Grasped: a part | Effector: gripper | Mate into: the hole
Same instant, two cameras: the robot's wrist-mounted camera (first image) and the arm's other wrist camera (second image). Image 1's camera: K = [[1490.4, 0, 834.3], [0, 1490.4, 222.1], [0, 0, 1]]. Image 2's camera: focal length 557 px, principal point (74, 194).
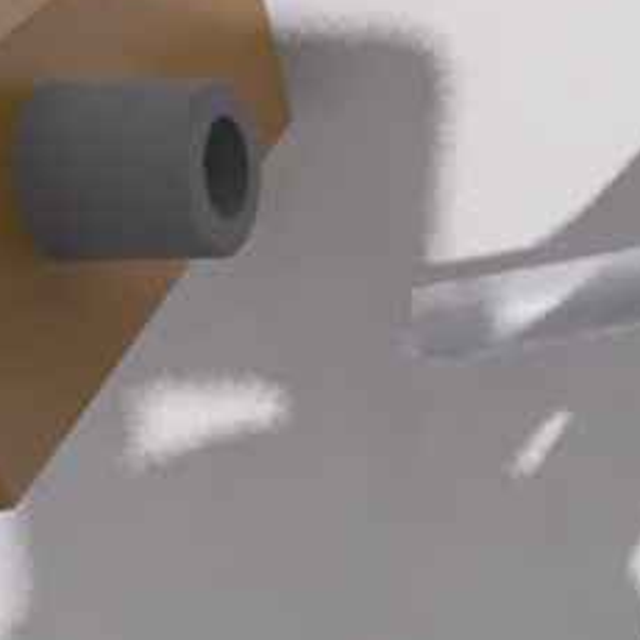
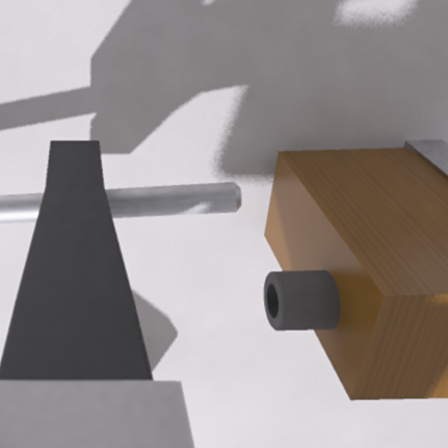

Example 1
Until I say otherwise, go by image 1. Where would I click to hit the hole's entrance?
(227, 167)
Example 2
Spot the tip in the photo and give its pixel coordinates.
(408, 329)
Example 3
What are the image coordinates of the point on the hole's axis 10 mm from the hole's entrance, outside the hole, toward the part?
(352, 164)
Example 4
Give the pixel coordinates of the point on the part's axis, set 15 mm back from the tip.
(567, 300)
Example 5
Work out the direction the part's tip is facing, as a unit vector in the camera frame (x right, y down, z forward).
[-0.98, 0.18, -0.04]
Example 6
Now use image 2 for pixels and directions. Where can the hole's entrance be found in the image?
(272, 300)
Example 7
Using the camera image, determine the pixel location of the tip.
(240, 196)
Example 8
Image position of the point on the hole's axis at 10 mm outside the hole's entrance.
(231, 301)
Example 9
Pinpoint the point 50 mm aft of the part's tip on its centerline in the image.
(38, 207)
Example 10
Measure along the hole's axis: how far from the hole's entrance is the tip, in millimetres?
8 mm
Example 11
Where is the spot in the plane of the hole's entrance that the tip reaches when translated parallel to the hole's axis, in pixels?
(272, 195)
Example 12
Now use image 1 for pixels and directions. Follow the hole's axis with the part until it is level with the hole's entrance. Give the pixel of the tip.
(326, 331)
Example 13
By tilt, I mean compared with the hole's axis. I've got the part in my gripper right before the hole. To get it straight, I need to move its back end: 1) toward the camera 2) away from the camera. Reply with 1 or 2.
1
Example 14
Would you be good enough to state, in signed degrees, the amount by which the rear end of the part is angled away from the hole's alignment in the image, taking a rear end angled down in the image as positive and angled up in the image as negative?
-9°
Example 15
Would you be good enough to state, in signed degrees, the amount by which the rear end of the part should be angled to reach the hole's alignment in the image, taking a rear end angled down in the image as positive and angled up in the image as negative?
+9°
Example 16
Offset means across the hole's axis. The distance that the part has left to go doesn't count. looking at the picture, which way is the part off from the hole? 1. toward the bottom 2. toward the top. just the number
1
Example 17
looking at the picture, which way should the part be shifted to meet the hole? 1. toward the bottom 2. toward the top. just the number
2
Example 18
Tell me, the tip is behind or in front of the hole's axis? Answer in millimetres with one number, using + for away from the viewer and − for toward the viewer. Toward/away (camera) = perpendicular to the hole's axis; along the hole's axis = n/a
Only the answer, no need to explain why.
21
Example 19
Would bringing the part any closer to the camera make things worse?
No
